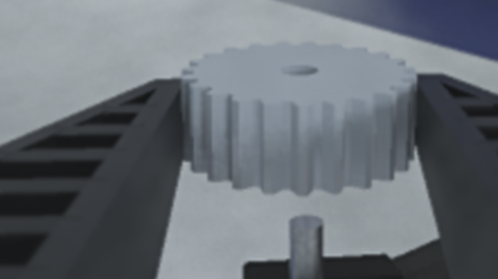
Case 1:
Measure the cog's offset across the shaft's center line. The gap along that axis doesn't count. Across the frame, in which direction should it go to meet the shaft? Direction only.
right
